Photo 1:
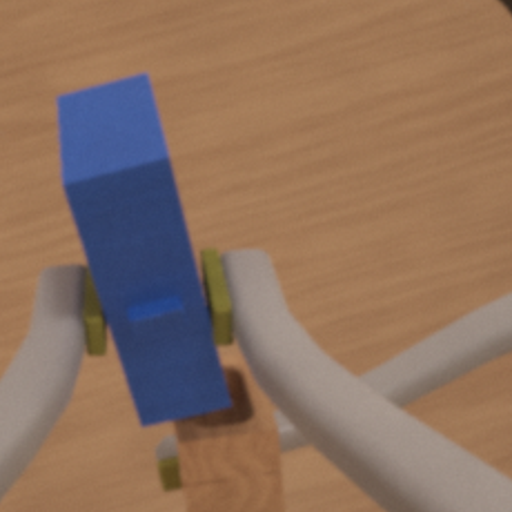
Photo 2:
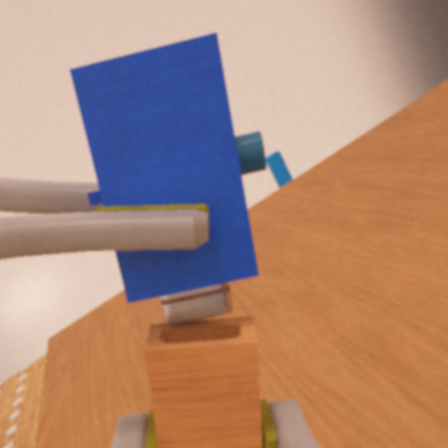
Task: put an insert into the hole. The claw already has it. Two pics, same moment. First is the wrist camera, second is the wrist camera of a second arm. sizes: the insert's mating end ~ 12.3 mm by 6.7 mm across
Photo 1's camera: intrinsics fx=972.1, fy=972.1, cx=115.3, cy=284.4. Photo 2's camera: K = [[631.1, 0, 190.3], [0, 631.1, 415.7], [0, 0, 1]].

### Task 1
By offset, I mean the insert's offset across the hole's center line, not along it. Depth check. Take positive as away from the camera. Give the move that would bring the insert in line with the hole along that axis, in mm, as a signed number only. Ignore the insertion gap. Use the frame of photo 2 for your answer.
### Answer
-5
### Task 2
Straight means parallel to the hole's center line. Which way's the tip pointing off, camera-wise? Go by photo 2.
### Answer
Toward the camera.
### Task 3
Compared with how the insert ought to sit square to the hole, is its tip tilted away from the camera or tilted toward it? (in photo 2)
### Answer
Toward it
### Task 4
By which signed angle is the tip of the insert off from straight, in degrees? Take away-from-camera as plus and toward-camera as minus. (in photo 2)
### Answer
-7°
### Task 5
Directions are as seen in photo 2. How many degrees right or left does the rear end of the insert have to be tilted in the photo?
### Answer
7° right.
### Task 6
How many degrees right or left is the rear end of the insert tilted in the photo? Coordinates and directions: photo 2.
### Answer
7° left.
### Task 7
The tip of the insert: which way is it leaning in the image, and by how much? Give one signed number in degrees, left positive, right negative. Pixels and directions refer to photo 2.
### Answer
-7°
